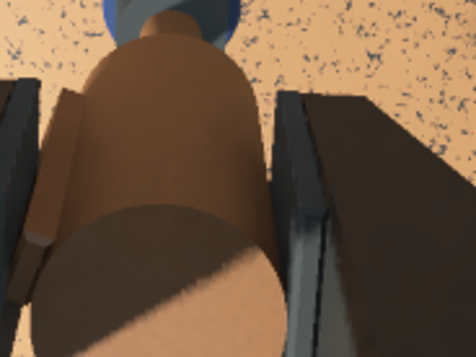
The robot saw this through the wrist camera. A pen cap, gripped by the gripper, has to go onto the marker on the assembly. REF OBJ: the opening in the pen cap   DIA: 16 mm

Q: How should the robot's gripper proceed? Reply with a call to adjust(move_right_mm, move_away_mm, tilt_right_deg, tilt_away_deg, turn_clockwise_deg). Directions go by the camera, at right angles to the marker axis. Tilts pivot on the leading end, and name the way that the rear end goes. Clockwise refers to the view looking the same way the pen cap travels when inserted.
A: adjust(0.0, 0.0, 0, 0, 0)
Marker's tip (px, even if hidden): [169, 66]
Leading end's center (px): [167, 120]
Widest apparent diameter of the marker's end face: 39 px
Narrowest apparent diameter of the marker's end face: 37 px
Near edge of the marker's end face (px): [170, 47]
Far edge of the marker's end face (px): [169, 84]
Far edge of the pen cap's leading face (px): [164, 206]
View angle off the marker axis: 19°
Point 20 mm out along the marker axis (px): [167, 128]
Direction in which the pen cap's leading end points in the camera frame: [-0.03, -0.20, 0.98]
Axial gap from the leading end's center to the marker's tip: 17.7 mm
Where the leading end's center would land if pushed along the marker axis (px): [169, 66]
